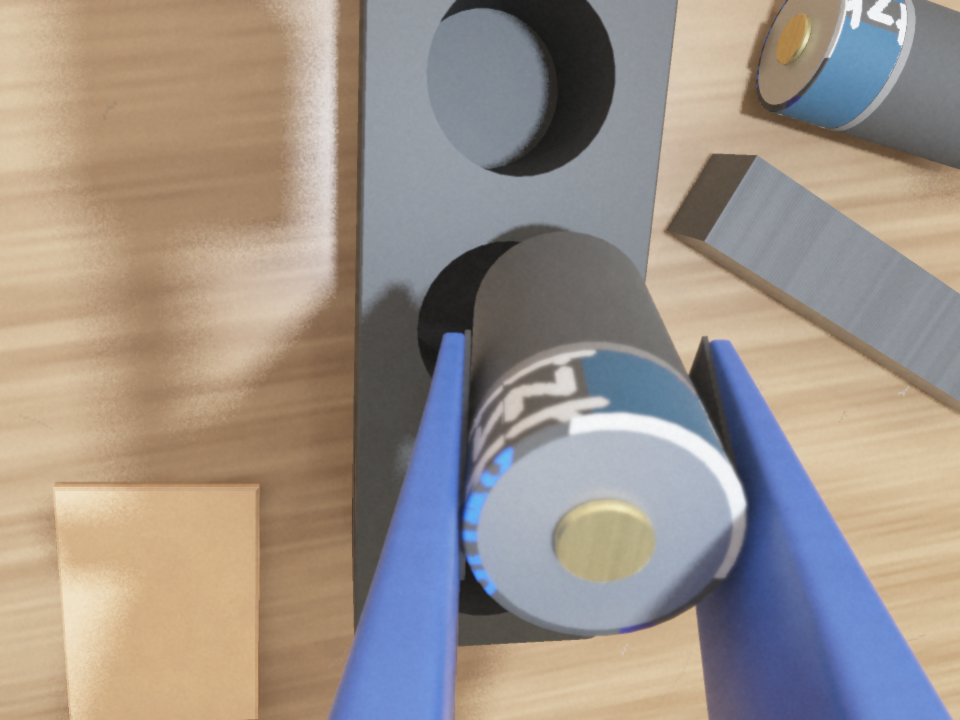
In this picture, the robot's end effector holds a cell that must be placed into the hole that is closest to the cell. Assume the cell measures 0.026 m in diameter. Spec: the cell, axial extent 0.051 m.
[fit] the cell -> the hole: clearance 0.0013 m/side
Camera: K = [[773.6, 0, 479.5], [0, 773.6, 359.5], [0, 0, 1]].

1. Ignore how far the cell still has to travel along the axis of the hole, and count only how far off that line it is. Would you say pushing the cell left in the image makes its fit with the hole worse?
No
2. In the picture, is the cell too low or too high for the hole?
It's too high in the picture.
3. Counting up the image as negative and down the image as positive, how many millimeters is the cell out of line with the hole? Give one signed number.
-4.4 mm
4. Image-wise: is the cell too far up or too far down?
Too far up
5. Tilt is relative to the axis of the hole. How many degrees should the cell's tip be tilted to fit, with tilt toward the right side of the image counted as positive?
-10.3°
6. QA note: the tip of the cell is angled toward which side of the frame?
Right
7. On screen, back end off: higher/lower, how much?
Lower, 11.5°
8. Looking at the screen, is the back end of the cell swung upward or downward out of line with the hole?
downward
